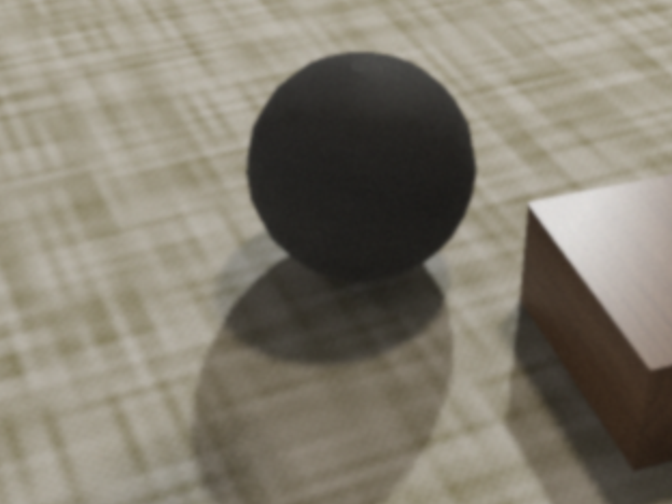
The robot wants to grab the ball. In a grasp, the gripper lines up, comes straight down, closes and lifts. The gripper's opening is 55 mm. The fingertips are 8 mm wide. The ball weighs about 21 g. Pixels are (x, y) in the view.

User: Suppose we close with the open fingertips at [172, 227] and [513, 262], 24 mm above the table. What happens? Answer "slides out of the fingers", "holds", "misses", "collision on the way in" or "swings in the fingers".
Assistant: misses
